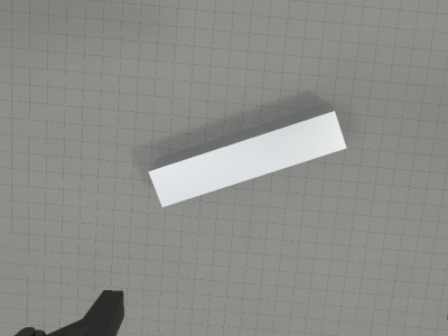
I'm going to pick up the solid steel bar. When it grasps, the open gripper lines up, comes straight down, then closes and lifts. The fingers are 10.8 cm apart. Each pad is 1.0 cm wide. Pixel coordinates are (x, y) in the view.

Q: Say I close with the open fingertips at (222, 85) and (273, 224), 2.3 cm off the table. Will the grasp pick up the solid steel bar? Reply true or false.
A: true
